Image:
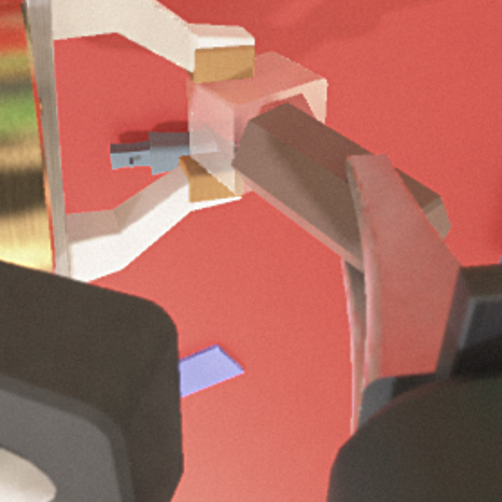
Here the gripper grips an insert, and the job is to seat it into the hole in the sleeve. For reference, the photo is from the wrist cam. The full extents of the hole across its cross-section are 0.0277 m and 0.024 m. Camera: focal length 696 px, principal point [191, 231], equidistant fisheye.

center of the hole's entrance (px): [281, 136]
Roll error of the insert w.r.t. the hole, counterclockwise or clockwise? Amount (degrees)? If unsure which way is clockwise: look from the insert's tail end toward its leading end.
counterclockwise, 3.5°
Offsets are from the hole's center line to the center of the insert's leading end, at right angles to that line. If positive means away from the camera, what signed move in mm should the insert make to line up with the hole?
+4.4 mm
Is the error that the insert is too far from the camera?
No
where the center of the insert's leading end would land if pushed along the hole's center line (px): [264, 143]
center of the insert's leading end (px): [266, 144]
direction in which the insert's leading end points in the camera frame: [-0.58, -0.50, 0.64]
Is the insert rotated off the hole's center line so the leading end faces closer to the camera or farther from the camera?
closer
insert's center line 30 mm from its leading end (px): [343, 196]
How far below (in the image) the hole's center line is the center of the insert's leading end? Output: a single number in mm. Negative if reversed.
4.3
